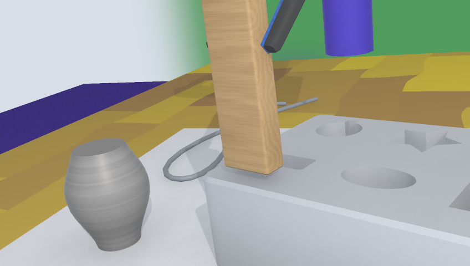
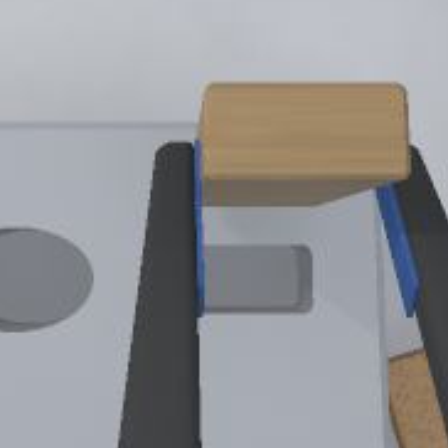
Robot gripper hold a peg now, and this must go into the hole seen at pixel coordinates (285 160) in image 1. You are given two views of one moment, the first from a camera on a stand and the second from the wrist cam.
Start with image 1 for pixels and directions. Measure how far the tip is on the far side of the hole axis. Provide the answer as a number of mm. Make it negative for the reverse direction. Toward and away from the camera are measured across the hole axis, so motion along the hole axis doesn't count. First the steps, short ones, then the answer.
Tip at [253, 166], hole at [285, 160]
Gap along the axis ≈ 4.4 mm
Pushed straight in, it lands at [255, 175]
Its miss has a component of 11.5 px closer to the camera
Scale that way ≈ 0.83 px/mm
Offset = 11.5 / 0.83 = 13.9 mm
Final answer: -13.9
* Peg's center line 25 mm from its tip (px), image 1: [246, 111]
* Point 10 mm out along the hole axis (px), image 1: [283, 140]
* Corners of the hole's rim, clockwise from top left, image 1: [254, 161], [271, 152], [317, 159], [300, 170]
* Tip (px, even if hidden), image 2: [256, 176]
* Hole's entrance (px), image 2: [246, 279]
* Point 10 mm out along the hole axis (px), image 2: [249, 280]
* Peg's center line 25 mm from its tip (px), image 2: [268, 165]
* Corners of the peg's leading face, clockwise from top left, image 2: [196, 149], [315, 149], [317, 203], [197, 203]
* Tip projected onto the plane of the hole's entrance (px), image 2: [254, 178]
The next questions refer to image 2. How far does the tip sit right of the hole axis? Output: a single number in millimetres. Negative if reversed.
2.1
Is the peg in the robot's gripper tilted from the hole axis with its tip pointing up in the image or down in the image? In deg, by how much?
0 degrees
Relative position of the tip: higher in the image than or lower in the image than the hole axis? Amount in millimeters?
19.8 mm higher
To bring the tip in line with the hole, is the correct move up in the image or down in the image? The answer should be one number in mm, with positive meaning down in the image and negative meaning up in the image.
19.8
